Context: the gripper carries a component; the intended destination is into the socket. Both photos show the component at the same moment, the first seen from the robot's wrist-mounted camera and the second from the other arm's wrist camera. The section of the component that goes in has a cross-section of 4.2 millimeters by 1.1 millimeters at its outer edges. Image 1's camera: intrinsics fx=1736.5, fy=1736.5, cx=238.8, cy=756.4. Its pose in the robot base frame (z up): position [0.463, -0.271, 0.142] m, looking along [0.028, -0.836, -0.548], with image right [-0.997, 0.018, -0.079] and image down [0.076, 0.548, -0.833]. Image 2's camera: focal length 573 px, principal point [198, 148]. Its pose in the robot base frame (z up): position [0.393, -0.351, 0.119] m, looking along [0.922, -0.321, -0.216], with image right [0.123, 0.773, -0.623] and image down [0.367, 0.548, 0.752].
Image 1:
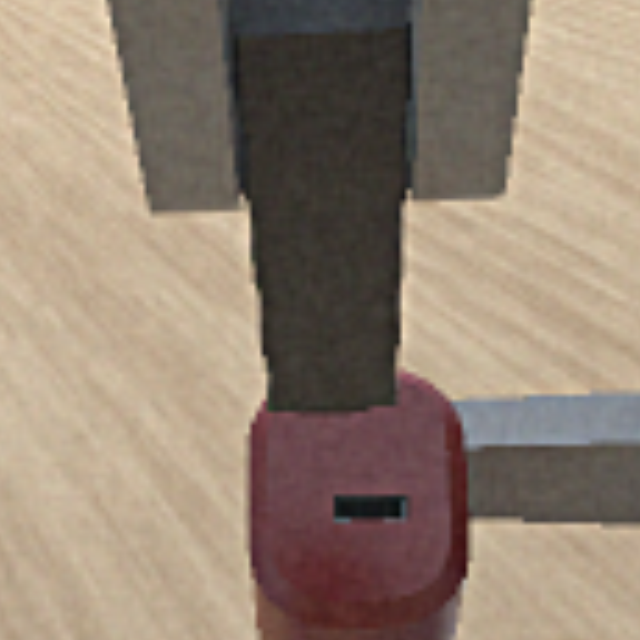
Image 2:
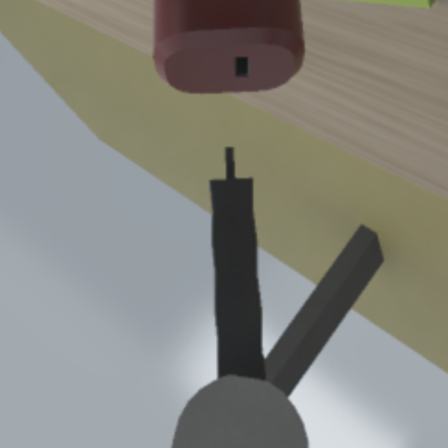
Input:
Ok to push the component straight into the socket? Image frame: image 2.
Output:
Not yet. Move the component 2 mm right and 2 mm toward the camera. Then push it straight in.
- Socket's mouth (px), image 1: [370, 508]
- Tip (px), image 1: [332, 406]
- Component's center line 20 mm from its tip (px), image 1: [326, 218]
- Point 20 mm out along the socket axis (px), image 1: [379, 354]
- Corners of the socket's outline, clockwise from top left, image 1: [336, 499], [404, 497], [405, 516], [336, 519]
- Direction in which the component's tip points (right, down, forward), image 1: [0.07, 0.28, 0.96]
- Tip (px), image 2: [229, 152]
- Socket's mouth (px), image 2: [241, 67]
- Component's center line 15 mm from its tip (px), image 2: [236, 275]
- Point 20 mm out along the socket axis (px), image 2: [249, 222]
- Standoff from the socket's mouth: 10 mm
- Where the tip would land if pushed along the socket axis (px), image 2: [226, 77]
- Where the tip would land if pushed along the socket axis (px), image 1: [332, 481]

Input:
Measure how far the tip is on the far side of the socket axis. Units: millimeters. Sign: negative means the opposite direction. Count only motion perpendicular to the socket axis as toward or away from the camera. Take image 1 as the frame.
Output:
+2
